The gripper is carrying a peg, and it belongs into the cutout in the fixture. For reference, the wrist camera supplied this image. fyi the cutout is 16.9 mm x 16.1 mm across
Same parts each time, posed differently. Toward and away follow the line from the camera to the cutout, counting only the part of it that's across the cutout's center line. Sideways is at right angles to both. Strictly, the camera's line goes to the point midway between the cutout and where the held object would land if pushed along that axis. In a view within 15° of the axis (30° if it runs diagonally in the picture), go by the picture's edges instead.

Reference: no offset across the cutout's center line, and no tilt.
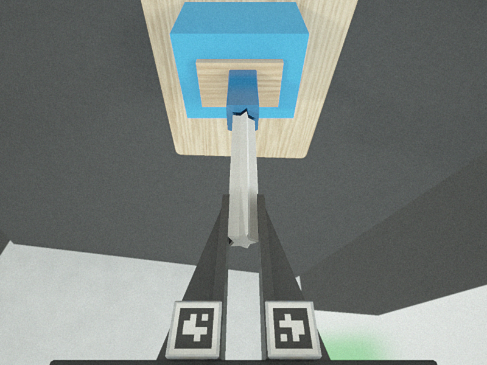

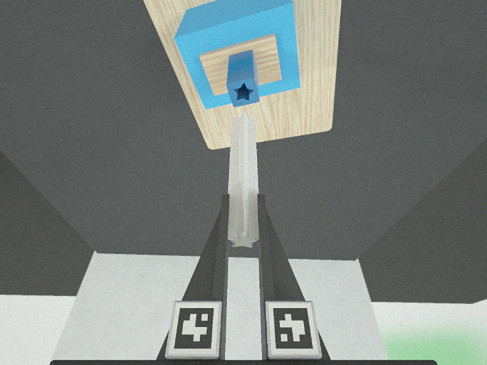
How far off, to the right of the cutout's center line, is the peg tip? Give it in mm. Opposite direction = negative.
0
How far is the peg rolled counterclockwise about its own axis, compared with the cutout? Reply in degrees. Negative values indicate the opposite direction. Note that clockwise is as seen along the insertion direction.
0
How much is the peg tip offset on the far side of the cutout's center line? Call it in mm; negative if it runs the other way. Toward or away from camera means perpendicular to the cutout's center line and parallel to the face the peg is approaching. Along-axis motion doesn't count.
0
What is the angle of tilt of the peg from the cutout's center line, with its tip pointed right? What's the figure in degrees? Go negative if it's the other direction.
0
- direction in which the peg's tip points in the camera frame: [0.00, -0.77, 0.64]
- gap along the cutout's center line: 37 mm

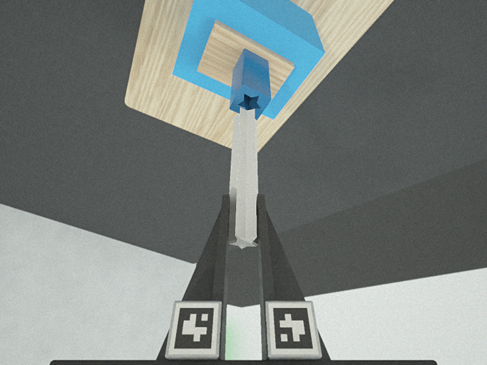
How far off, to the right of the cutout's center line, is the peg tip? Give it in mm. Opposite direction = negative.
-3
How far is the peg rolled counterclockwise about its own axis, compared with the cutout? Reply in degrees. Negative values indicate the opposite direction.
0
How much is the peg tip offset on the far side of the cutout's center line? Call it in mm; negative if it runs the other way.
5
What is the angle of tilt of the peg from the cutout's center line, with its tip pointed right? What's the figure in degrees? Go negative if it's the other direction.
0
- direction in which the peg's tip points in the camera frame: [0.02, -0.81, 0.58]
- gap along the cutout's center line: 6 mm

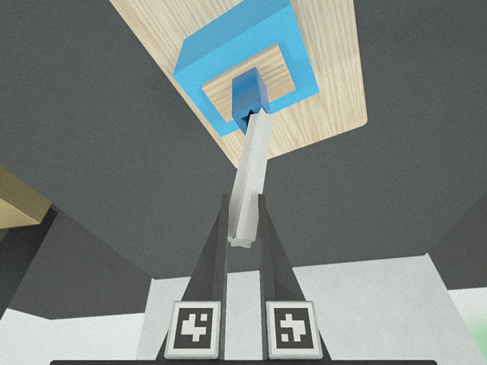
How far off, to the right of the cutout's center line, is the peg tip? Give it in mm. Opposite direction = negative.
7
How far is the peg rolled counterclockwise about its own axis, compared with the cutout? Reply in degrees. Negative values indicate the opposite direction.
-4
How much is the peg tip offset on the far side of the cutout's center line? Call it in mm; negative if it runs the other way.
-2
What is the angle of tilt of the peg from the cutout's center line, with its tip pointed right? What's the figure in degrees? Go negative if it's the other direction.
12
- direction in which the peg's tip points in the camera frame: [0.17, -0.80, 0.58]
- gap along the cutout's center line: 1 mm

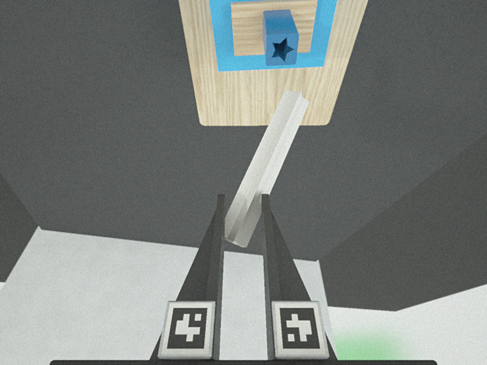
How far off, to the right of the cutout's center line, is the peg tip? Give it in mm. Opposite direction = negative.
2
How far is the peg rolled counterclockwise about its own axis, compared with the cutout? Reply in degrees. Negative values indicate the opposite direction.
-1
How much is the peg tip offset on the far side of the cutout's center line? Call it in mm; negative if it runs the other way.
6
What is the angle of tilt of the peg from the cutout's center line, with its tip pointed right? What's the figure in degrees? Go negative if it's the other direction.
31
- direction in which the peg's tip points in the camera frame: [0.41, -0.88, 0.24]
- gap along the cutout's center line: 55 mm

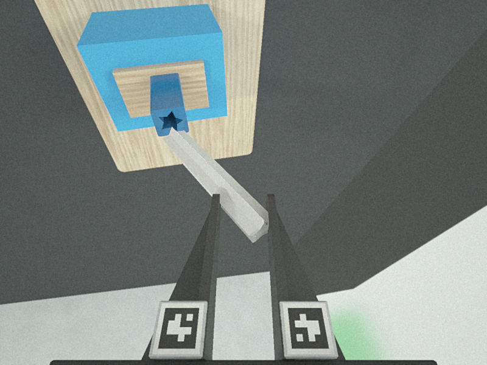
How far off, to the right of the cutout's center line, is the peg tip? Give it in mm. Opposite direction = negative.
1
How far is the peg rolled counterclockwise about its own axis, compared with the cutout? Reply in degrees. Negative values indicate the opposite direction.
14
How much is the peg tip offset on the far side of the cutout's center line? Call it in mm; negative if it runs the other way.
3
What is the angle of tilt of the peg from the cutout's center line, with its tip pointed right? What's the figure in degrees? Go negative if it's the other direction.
-23
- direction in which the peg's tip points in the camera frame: [-0.61, -0.58, 0.53]
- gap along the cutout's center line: 13 mm

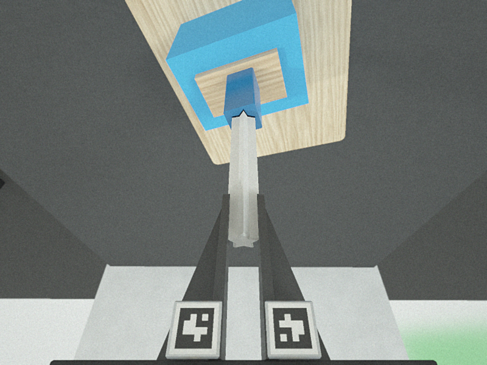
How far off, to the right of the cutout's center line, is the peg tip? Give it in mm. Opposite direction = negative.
0
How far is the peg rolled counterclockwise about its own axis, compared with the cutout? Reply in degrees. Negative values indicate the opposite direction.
0
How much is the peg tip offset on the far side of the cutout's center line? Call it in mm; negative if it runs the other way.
0
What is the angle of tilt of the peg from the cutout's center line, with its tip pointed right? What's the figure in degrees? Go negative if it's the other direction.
0
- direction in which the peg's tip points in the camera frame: [0.00, -0.77, 0.63]
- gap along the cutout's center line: 0 mm
